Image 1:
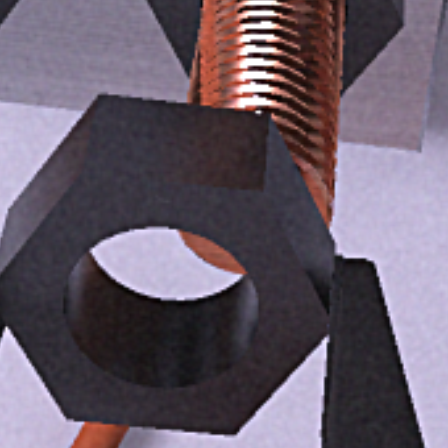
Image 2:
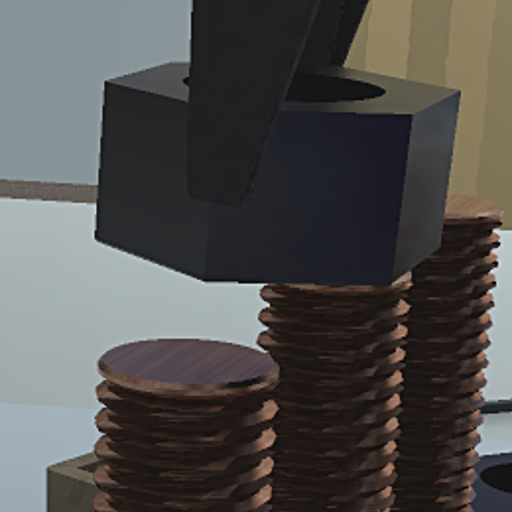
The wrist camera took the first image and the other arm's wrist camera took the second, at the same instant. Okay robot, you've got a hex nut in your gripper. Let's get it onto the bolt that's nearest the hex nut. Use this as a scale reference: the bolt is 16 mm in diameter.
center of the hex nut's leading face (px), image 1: (173, 224)
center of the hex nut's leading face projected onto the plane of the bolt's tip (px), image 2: (261, 347)
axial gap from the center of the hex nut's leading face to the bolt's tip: 8.9 mm
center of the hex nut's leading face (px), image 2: (267, 246)
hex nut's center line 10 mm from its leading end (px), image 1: (165, 286)
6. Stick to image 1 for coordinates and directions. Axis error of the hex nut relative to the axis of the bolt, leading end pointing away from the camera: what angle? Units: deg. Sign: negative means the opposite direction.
3
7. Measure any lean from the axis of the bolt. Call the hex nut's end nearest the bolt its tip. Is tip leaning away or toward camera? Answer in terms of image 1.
away
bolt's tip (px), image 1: (251, 214)
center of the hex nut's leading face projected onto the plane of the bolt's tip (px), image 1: (182, 170)
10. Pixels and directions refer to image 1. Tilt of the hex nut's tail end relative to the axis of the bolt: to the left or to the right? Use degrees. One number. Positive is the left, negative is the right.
-1
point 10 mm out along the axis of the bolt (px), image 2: (193, 244)
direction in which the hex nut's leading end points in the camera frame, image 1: [-0.03, -0.55, 0.83]
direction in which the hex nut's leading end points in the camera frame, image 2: [-0.03, 0.93, 0.36]
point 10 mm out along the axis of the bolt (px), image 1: (245, 275)
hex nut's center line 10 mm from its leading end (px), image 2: (278, 129)
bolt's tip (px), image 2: (187, 360)
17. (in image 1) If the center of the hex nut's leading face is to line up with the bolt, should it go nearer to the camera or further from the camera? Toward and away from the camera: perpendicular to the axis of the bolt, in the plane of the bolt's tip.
further
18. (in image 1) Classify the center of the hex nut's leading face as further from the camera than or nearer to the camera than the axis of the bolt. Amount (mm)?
3.9 mm nearer
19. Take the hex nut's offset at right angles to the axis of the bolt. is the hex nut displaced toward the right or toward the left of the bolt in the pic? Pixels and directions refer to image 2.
toward the right
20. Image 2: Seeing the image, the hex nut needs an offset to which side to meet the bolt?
The left
